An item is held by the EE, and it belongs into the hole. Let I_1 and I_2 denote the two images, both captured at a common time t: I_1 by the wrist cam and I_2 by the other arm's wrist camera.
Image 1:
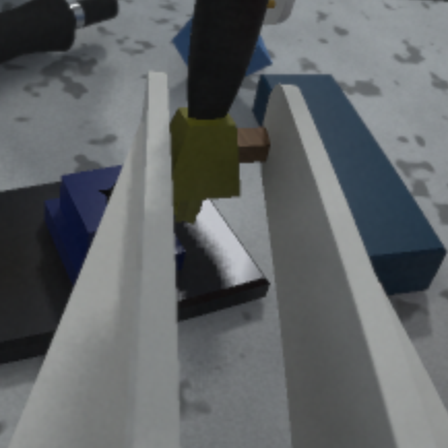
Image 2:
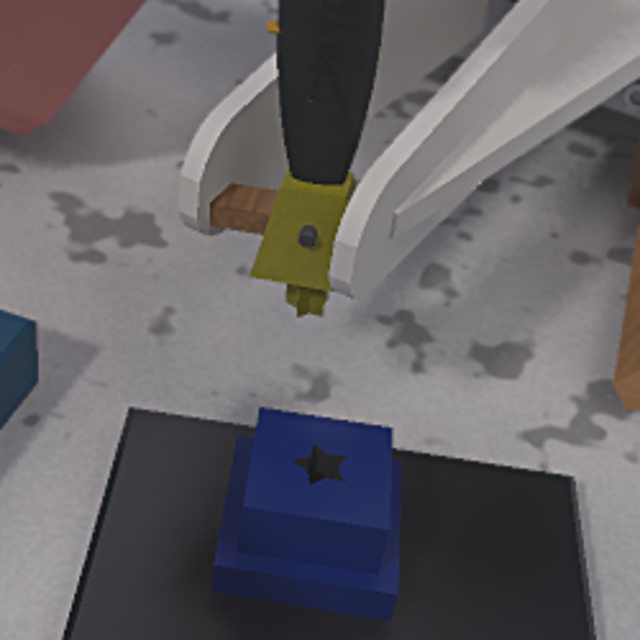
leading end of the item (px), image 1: (183, 215)
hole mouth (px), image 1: (116, 194)
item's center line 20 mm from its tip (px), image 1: (213, 87)
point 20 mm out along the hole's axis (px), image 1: (128, 86)
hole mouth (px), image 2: (321, 465)
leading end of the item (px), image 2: (307, 305)
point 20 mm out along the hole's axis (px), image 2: (351, 309)
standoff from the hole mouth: 7.8 mm
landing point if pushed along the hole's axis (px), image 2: (298, 361)
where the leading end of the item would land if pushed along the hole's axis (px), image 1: (176, 254)
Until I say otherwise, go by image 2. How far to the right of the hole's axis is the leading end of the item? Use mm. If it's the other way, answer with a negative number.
-4.2
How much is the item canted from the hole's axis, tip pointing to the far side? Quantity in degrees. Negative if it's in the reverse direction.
2
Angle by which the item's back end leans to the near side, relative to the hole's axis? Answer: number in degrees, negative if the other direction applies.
2
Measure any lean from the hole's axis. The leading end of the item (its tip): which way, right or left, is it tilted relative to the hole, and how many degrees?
Right, 4°
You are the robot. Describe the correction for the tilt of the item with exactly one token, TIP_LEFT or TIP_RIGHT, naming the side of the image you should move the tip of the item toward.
TIP_LEFT
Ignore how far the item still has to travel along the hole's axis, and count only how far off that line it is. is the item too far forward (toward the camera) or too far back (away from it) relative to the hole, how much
too far back, 14.5 mm
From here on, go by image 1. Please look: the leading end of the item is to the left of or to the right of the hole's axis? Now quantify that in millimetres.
10.1 mm right
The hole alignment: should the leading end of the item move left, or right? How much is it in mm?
10.1 mm left
